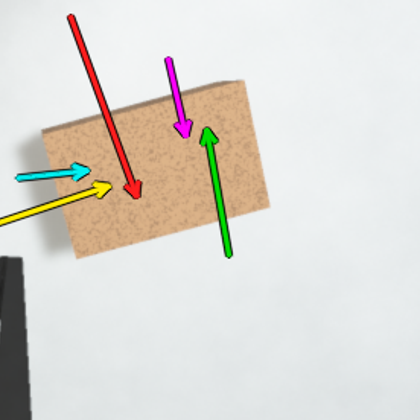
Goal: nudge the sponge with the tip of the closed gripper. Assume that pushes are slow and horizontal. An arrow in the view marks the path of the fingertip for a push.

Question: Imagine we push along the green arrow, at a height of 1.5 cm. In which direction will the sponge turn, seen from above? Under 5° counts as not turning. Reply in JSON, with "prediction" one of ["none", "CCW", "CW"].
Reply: {"prediction": "CCW"}
